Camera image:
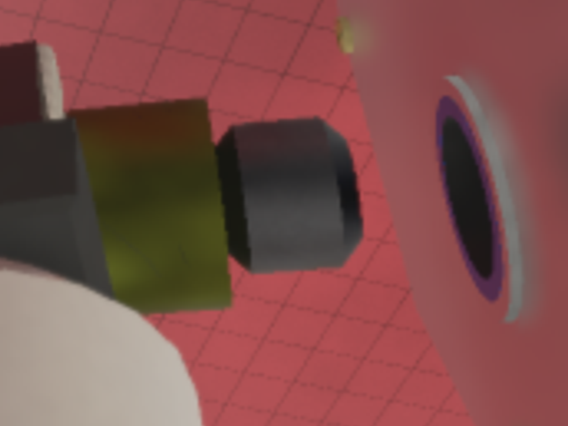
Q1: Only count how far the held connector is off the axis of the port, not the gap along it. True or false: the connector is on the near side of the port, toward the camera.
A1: False
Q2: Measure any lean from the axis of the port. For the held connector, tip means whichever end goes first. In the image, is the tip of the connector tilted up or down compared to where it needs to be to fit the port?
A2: down
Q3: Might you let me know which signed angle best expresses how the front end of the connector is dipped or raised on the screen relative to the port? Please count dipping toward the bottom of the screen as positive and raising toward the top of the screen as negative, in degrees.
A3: +2°
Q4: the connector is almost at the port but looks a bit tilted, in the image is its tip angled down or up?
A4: its tip is angled down.
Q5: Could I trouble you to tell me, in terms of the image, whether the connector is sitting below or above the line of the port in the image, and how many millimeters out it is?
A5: Above, 2.1 mm
